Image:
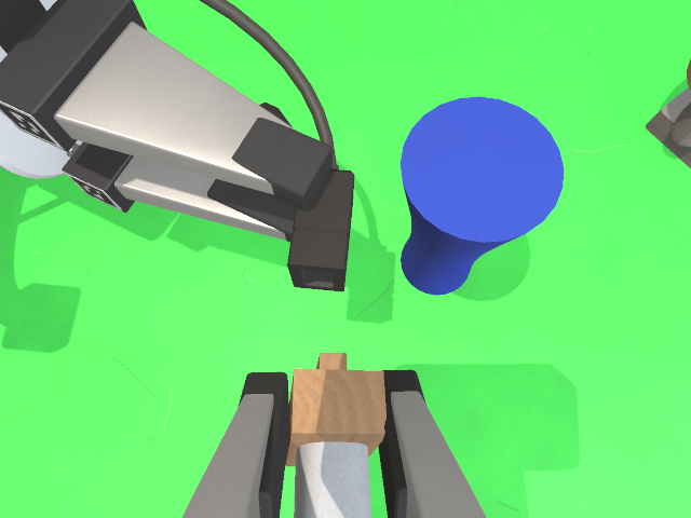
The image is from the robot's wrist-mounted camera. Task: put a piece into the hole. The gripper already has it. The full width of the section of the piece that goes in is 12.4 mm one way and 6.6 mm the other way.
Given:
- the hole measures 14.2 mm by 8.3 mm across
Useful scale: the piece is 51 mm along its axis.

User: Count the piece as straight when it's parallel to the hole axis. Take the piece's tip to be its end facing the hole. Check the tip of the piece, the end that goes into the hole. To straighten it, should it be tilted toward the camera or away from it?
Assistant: Toward the camera
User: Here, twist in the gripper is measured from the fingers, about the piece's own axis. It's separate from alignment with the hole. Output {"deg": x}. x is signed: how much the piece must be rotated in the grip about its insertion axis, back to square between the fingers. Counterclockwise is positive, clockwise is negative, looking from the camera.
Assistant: {"deg": 7}
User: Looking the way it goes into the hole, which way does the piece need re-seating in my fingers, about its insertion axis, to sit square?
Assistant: Counterclockwise
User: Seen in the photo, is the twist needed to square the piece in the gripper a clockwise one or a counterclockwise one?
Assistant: It's a counterclockwise twist.
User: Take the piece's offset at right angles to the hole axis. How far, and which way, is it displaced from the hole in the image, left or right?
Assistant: 5.7 mm right
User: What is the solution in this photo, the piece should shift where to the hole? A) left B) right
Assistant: A
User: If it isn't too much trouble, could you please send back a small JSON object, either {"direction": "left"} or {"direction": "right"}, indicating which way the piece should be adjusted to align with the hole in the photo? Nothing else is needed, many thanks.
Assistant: {"direction": "left"}
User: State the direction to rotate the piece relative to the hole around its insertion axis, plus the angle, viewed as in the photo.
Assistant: counterclockwise, 7°
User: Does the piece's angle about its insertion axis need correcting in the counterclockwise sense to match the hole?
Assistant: Yes.
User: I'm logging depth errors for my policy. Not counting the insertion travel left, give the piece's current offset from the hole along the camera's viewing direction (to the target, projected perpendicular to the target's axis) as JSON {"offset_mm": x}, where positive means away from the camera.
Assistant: {"offset_mm": -3.2}
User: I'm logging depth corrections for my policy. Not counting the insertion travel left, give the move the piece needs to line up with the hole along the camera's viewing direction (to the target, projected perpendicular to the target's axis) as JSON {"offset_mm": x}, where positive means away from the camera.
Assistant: {"offset_mm": 3.2}
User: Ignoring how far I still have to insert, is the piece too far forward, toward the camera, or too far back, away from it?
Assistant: It's too far forward.
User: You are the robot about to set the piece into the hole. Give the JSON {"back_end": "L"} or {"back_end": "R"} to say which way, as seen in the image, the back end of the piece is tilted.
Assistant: {"back_end": "R"}
